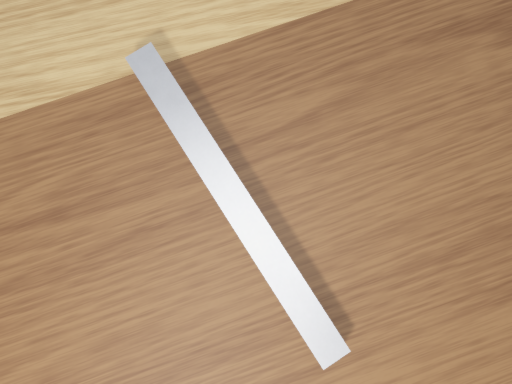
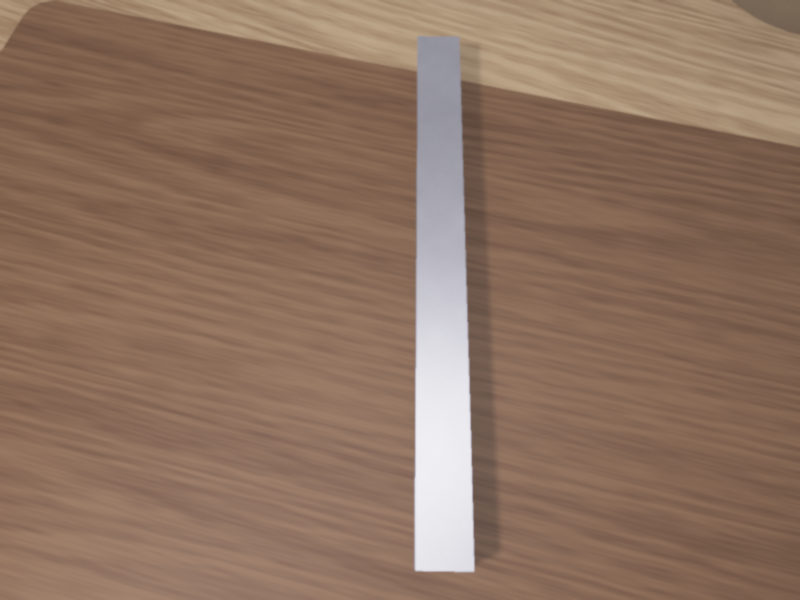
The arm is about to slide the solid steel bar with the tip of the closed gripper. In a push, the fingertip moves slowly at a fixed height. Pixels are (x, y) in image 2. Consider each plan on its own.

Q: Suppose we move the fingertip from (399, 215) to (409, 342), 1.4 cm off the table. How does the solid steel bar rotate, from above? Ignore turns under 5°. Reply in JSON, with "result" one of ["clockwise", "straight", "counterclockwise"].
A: {"result": "straight"}

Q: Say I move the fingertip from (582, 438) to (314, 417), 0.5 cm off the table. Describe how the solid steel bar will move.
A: It slides, and turns clockwise by about 30° (seen from above).

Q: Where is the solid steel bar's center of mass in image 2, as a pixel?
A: (439, 268)
